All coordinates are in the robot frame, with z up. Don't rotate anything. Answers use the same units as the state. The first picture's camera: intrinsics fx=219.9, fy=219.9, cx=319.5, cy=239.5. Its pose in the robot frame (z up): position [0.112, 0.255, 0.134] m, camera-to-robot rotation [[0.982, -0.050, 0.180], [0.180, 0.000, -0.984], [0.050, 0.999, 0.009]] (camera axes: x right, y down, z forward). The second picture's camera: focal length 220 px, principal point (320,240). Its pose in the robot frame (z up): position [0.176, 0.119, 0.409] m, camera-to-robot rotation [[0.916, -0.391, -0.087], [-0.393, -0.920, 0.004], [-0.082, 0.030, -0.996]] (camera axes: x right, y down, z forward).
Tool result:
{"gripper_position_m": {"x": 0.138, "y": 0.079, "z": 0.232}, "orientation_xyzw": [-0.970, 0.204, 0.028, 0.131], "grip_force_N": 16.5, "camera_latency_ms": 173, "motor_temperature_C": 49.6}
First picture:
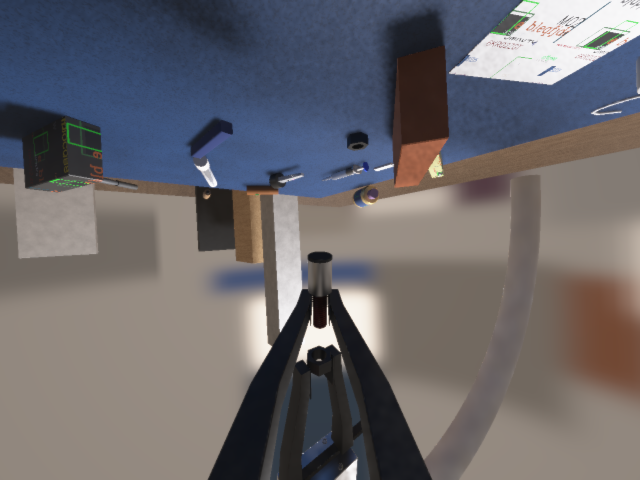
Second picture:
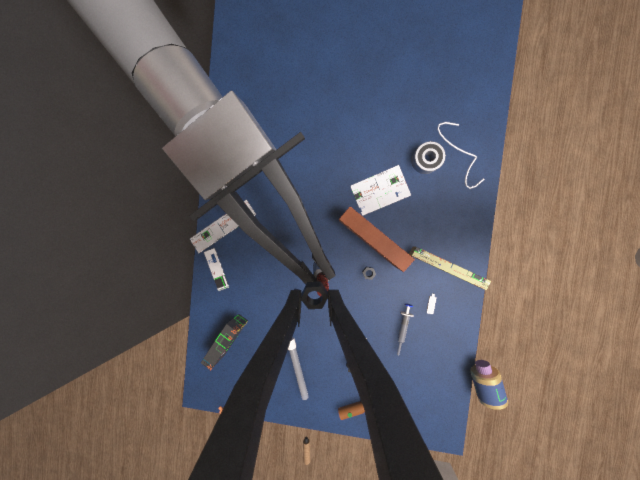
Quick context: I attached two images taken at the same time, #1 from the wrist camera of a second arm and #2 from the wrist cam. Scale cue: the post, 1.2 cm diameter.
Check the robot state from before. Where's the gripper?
{"x": 0.138, "y": 0.079, "z": 0.232}
